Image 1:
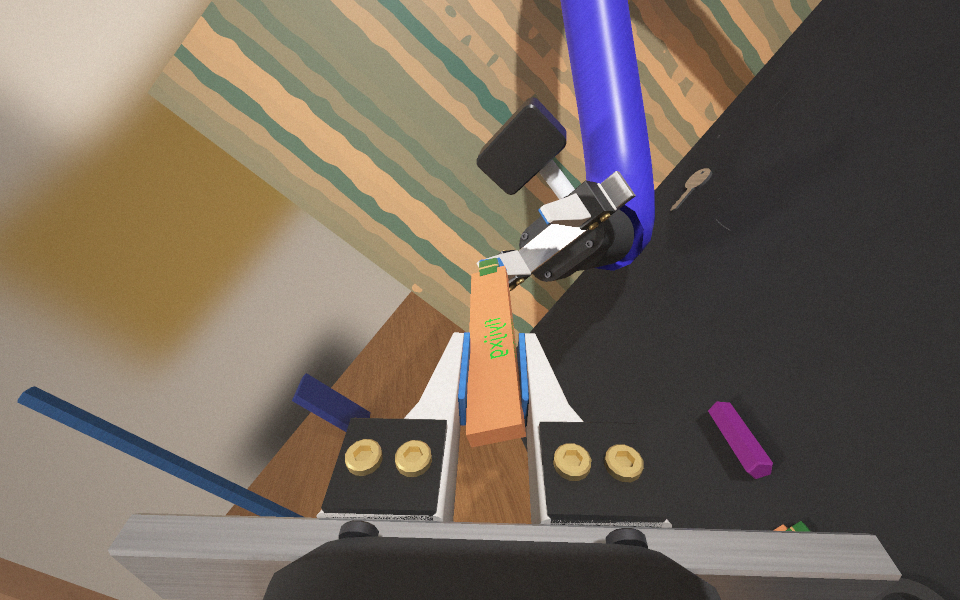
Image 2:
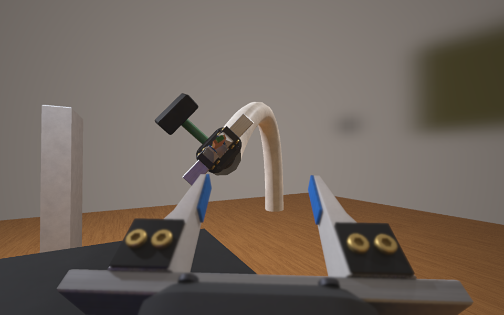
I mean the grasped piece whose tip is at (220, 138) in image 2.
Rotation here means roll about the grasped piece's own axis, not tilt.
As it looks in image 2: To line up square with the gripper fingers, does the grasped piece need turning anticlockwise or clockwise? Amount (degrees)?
16° anticlockwise
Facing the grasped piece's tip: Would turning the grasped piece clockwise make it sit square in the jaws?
no
